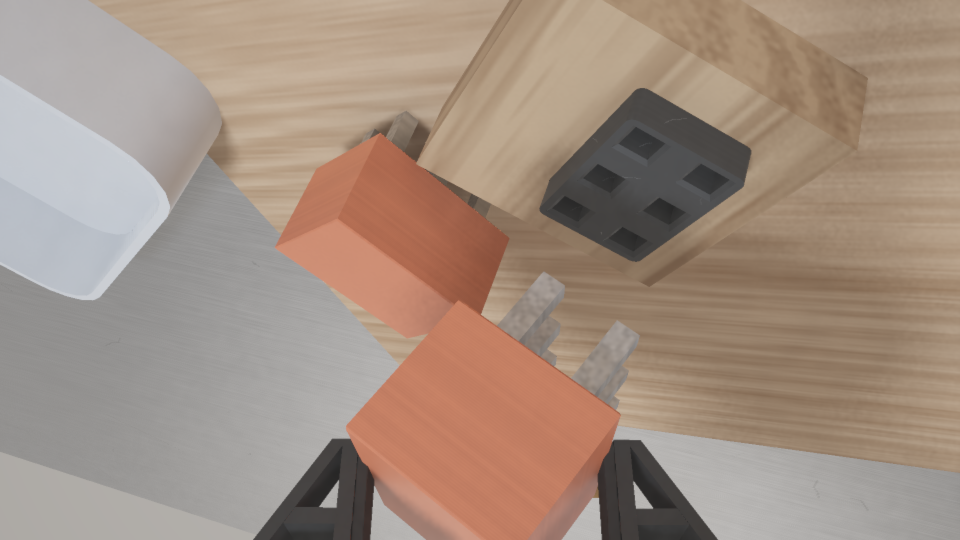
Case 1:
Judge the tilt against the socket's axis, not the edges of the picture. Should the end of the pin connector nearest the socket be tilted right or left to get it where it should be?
left
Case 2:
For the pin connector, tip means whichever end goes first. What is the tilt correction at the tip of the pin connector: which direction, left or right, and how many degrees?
Left, 20°
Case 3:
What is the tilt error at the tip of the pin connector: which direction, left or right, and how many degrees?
Right, 20°
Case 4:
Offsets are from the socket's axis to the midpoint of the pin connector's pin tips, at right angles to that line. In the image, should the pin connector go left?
No
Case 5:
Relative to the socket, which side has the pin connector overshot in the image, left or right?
Left
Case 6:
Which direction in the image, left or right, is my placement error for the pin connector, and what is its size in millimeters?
Left, 0.9 mm
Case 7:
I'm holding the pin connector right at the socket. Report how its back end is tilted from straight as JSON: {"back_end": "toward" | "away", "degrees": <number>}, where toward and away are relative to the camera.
{"back_end": "away", "degrees": 3}
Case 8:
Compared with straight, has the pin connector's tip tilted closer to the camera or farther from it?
Closer to the camera.
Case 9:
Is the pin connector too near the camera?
Yes
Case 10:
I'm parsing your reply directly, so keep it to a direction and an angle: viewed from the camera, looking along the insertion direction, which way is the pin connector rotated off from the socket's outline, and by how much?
counterclockwise 23°
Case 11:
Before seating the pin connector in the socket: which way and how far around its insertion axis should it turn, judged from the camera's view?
clockwise 23°
